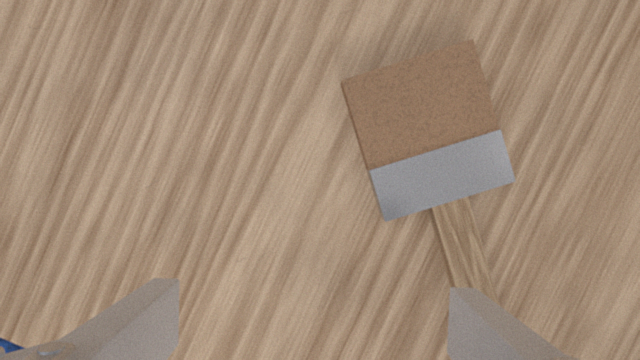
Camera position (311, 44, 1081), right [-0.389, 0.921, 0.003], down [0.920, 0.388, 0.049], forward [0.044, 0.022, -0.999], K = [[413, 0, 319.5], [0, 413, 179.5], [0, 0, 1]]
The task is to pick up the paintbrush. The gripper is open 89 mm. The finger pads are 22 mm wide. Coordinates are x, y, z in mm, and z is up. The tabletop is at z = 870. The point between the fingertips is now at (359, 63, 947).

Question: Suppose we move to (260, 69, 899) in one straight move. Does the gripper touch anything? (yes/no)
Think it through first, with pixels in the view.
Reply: Path of the gripper's tip: (313, 316) to (415, 74)
Height above the table: 77 mm to 29 mm
Nothing is in the way.
Answer: no
